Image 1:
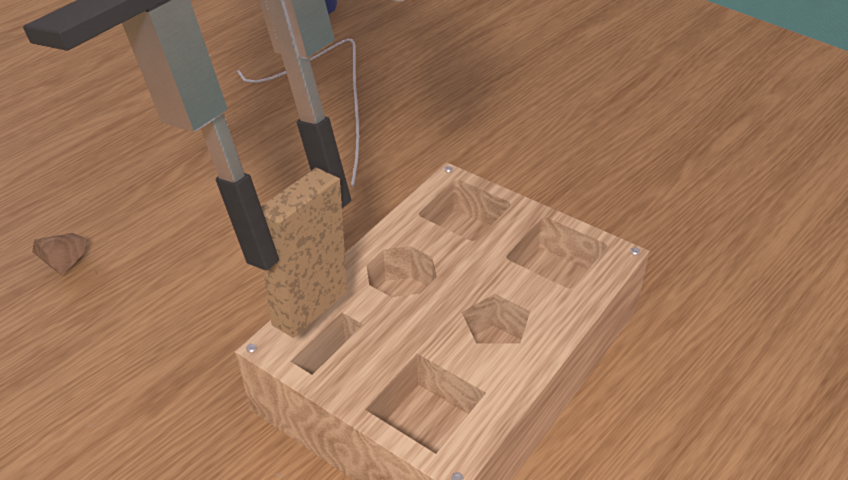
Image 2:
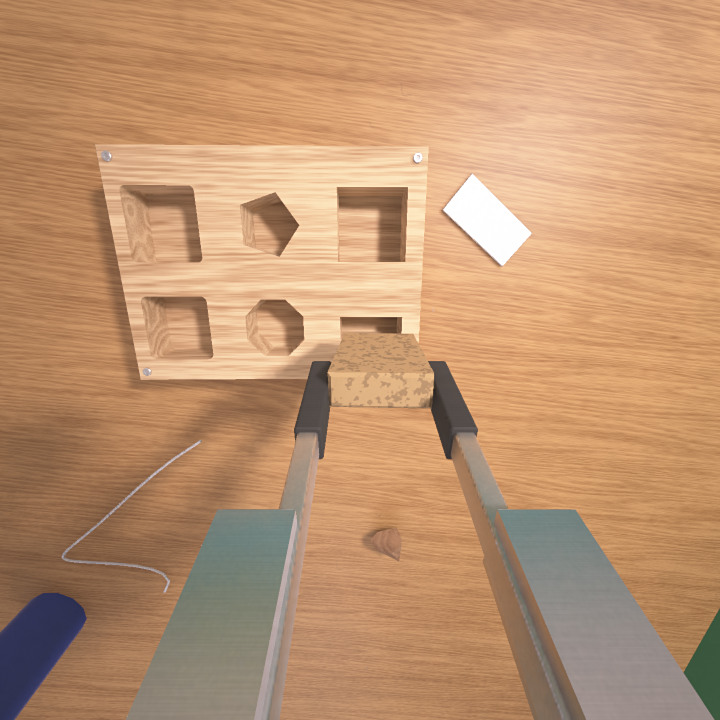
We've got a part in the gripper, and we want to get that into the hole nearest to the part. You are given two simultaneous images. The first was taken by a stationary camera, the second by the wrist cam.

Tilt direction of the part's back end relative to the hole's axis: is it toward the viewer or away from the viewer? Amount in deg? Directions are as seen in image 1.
Away, 3°
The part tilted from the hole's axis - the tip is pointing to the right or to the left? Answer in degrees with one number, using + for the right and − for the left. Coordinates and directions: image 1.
-2
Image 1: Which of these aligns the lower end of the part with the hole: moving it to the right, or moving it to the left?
Right
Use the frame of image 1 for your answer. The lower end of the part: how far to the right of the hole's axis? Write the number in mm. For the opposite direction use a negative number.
-5
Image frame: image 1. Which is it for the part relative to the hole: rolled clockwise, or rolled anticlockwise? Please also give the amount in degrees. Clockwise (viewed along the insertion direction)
0°
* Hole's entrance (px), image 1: (327, 342)
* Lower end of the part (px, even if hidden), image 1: (310, 309)
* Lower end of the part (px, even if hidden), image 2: (378, 344)
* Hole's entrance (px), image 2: (371, 328)
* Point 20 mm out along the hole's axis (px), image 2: (373, 335)
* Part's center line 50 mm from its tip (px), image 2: (379, 375)
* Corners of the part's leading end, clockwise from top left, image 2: (346, 334), (410, 335), (409, 354), (347, 353)
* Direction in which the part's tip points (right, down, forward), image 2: [0.04, -0.28, 0.96]
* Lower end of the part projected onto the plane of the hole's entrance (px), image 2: (375, 336)
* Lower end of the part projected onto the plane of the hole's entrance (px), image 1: (315, 341)
